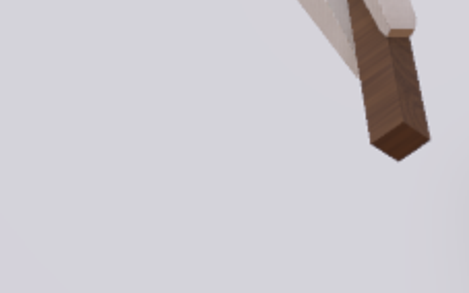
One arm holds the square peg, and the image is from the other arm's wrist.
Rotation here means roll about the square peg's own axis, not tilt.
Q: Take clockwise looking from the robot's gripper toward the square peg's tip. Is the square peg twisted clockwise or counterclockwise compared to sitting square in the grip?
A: counterclockwise
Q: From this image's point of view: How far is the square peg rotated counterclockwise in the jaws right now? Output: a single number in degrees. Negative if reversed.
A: -28
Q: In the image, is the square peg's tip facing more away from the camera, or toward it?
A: toward
